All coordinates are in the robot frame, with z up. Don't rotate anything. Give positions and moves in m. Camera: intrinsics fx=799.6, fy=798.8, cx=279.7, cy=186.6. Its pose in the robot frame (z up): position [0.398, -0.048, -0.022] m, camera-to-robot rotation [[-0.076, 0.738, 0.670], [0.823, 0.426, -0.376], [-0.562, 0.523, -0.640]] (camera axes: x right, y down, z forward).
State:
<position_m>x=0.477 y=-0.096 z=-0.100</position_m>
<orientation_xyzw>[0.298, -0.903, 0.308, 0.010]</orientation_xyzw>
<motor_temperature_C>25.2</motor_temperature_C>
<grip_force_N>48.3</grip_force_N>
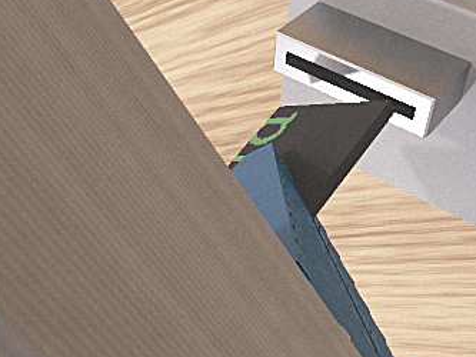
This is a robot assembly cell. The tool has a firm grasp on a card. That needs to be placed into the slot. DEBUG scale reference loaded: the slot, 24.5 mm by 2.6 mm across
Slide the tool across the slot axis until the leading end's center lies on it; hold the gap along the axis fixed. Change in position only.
x=0.000 y=-0.001 z=0.000

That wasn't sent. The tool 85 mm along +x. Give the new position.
x=0.562 y=-0.096 z=-0.100
